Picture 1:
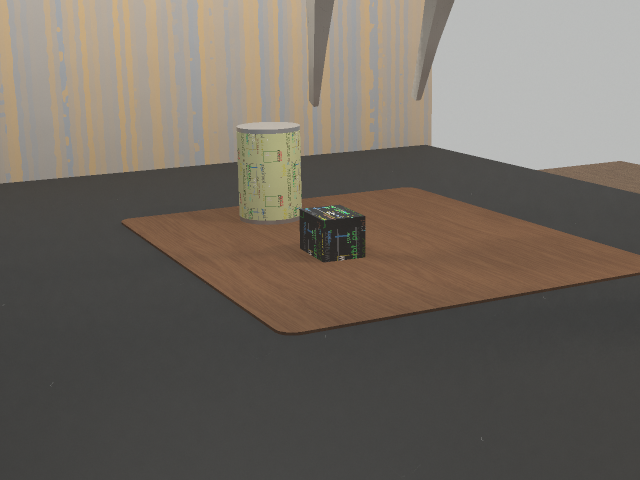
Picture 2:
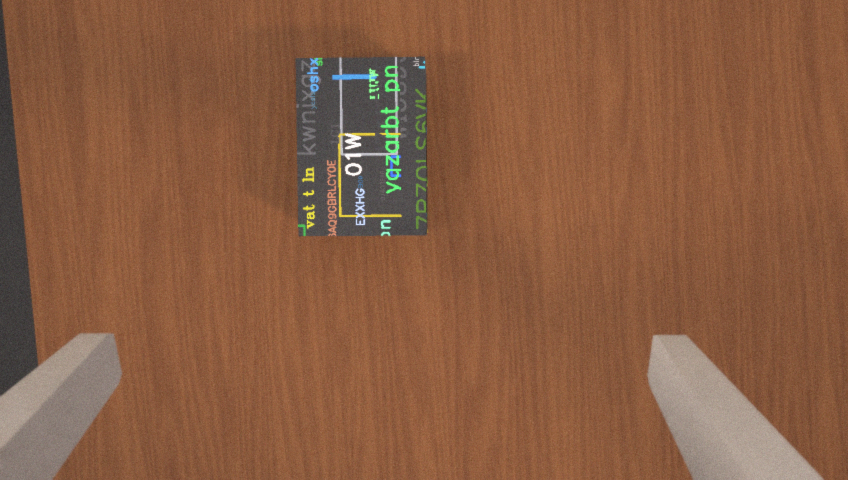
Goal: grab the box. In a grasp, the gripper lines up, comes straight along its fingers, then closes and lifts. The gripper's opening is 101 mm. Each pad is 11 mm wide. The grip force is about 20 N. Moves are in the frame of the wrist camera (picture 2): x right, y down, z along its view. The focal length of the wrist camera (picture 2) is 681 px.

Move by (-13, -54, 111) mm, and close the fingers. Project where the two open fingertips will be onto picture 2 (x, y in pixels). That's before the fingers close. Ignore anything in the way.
(221, 147) and (507, 147)

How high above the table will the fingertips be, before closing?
45 mm

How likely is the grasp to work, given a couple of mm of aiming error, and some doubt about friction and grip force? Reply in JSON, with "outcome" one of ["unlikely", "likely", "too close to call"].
{"outcome": "too close to call"}
